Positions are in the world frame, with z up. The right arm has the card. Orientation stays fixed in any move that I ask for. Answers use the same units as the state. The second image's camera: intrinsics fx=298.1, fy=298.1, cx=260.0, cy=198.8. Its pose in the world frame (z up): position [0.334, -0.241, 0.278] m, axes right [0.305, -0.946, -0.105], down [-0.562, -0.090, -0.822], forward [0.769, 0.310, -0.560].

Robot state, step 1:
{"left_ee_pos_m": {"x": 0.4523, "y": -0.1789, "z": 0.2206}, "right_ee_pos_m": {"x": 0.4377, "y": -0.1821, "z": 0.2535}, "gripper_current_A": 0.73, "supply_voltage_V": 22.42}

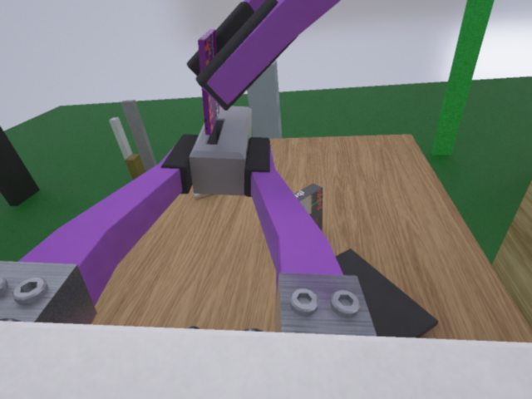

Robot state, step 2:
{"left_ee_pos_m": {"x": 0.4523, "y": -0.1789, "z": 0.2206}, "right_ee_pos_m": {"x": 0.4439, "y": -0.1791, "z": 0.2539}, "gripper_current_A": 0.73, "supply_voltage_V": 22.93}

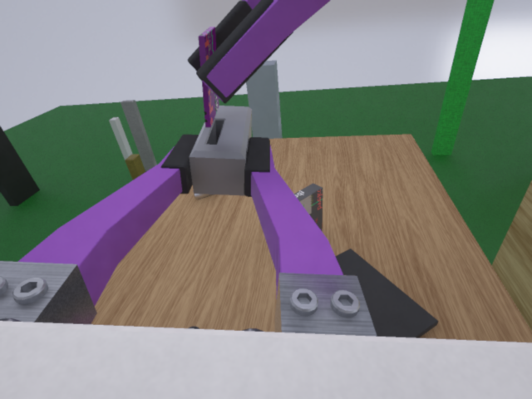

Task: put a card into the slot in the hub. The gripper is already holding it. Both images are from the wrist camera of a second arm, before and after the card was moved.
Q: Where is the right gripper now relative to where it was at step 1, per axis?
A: {"x": 0.0062, "y": 0.0030, "z": 0.0004}

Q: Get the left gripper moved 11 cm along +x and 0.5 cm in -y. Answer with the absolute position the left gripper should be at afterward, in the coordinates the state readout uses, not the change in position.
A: {"x": 0.5623, "y": -0.1839, "z": 0.2206}

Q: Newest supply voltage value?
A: 22.93 V

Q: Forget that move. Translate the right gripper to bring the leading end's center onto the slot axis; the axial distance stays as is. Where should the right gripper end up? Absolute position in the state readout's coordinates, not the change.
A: {"x": 0.4442, "y": -0.1800, "z": 0.2538}
